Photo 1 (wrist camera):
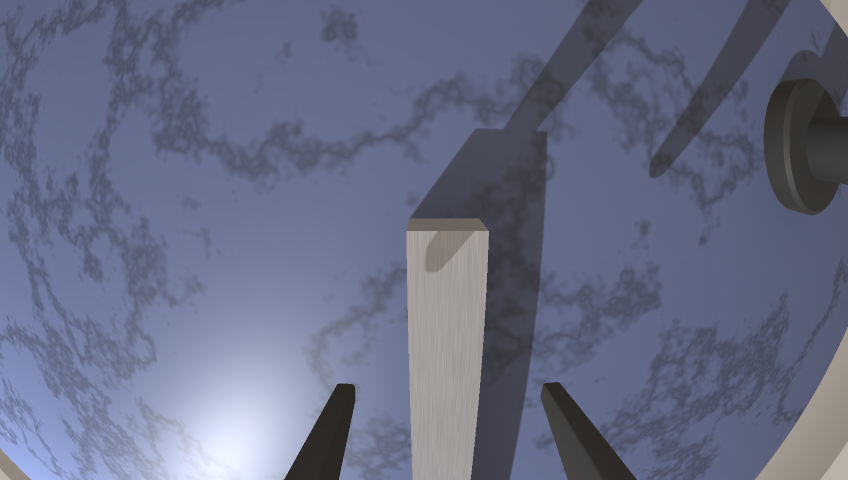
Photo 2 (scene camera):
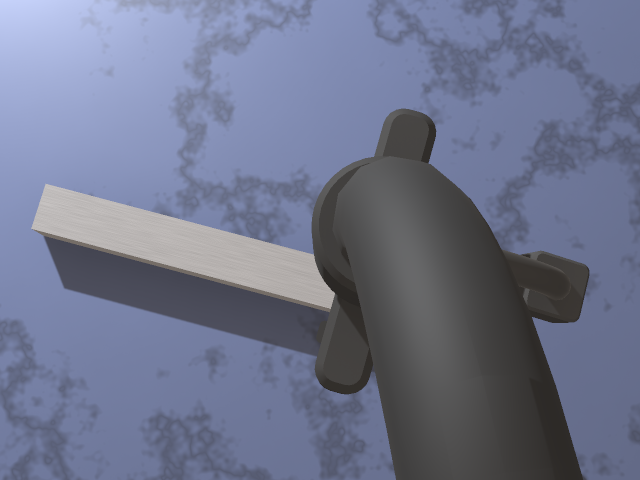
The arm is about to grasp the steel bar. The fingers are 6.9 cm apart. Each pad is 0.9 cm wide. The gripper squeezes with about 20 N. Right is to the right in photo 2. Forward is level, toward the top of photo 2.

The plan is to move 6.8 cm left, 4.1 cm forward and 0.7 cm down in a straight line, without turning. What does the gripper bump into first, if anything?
Nothing
